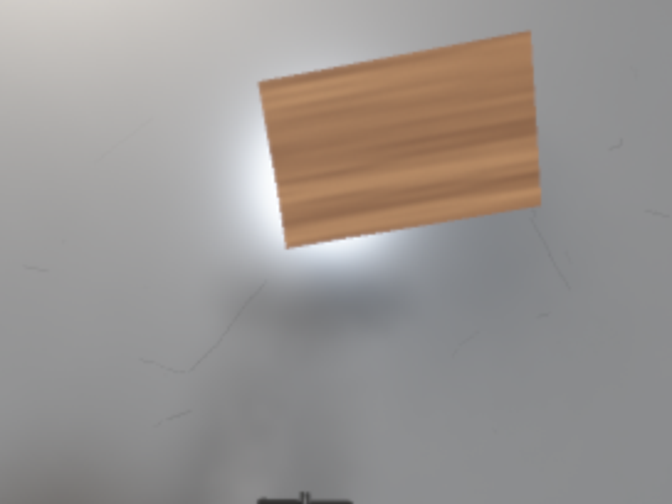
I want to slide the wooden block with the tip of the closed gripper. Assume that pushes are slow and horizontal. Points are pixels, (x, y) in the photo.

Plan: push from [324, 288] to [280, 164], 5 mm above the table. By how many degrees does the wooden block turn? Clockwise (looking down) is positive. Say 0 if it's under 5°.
37
